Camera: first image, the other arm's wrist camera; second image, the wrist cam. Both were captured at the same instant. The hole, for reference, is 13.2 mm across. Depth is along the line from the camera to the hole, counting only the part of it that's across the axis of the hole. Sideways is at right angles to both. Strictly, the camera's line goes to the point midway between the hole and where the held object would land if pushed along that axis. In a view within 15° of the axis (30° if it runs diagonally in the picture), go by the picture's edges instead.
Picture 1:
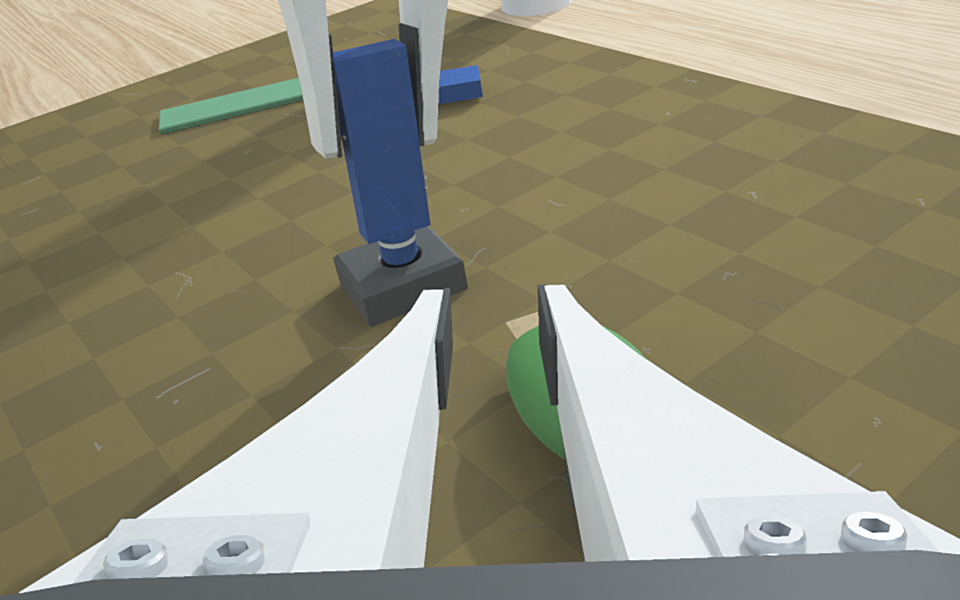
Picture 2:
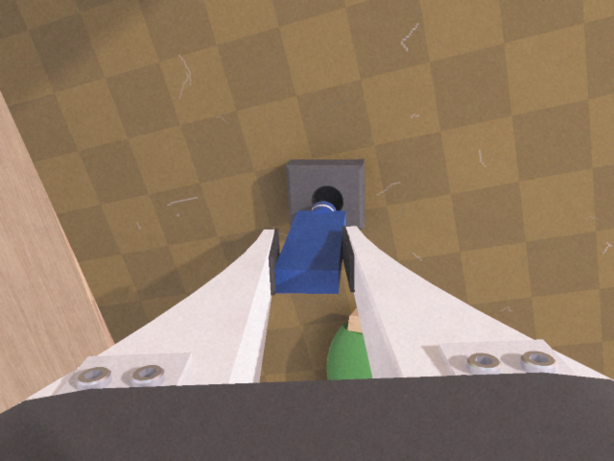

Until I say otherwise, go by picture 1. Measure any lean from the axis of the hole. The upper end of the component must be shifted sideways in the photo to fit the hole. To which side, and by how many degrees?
Left, 3°
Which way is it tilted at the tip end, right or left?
left
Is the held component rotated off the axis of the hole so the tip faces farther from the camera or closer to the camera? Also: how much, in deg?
closer, 1°
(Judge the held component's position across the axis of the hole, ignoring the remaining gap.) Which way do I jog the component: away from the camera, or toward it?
away
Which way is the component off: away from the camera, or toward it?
toward
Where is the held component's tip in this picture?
(399, 256)
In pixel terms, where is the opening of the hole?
(400, 255)
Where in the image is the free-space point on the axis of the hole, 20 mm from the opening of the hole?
(387, 200)
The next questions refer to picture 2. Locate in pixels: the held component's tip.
(323, 212)
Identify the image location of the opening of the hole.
(327, 201)
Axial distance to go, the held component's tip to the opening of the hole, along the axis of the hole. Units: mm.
2.3 mm
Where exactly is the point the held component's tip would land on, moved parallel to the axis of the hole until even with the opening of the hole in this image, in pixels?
(324, 210)
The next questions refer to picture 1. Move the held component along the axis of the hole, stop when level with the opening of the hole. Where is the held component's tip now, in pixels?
(401, 262)
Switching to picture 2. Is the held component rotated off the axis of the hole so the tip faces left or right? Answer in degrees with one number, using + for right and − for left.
-3
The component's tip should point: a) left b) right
b
